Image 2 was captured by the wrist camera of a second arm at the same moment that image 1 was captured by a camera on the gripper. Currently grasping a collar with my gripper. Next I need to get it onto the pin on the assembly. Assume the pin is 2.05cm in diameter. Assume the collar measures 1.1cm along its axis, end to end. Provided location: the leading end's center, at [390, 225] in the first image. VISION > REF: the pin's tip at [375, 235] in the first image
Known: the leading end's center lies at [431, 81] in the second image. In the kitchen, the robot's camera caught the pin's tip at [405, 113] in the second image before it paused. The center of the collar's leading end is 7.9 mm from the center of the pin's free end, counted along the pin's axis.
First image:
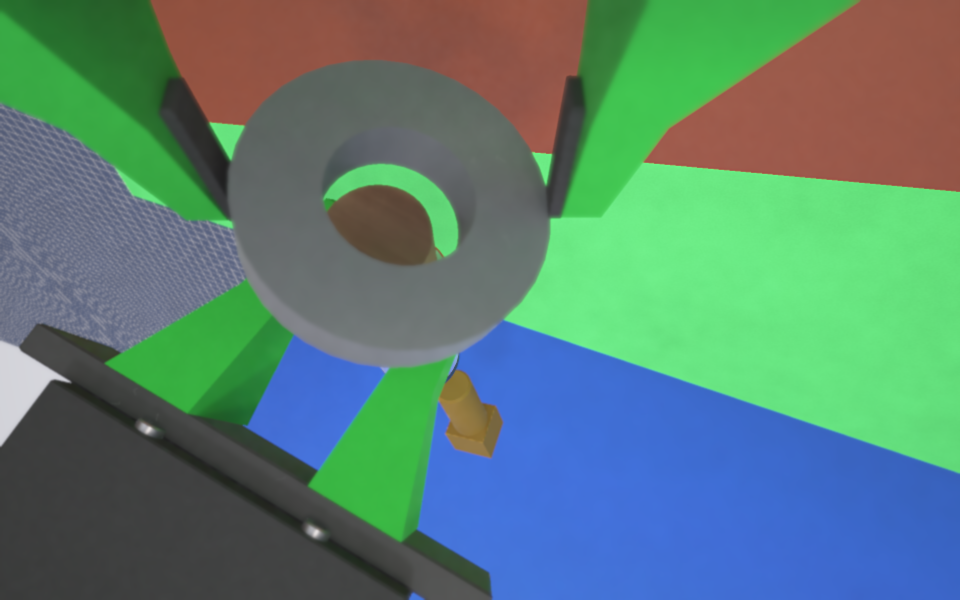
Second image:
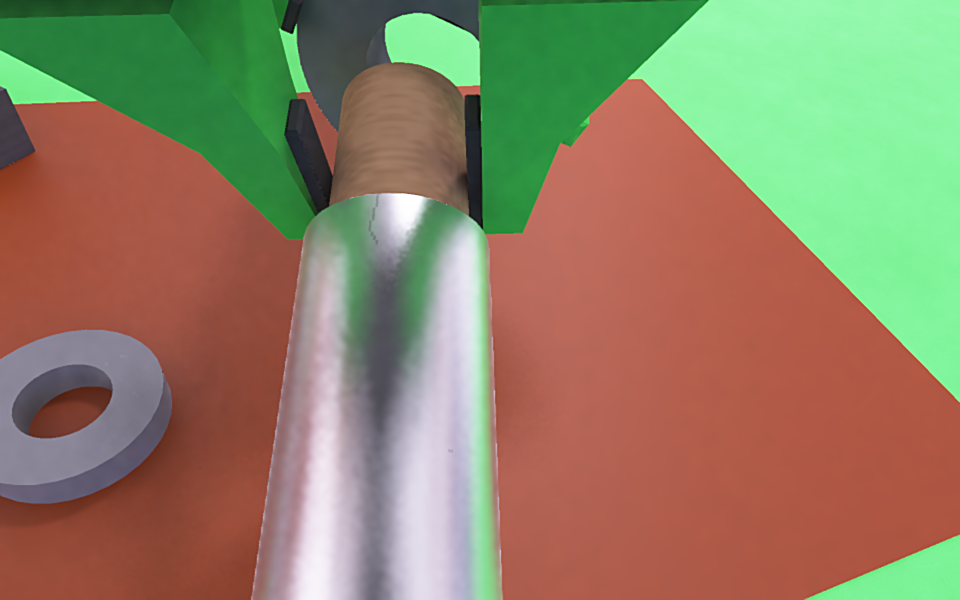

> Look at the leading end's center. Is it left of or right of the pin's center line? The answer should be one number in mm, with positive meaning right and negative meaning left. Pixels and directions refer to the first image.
3.0
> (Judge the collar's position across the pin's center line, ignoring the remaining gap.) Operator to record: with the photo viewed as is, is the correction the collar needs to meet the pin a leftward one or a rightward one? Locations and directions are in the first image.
Leftward
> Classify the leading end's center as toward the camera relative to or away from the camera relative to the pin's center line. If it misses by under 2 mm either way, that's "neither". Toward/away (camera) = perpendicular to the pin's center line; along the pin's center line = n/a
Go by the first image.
toward
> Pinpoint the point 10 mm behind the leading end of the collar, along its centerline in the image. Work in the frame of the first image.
[400, 196]
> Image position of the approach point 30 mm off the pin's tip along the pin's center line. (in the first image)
[341, 142]
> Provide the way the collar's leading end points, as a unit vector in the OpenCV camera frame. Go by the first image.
[-0.29, 0.32, 0.90]
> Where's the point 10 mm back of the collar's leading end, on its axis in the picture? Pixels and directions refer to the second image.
[445, 51]
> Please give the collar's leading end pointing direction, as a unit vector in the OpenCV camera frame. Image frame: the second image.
[-0.21, 0.77, -0.61]
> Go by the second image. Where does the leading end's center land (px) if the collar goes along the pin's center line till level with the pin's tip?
[430, 114]
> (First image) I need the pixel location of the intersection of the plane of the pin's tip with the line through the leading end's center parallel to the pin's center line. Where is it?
[396, 244]
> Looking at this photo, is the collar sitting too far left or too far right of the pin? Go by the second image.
It's sitting too far right.
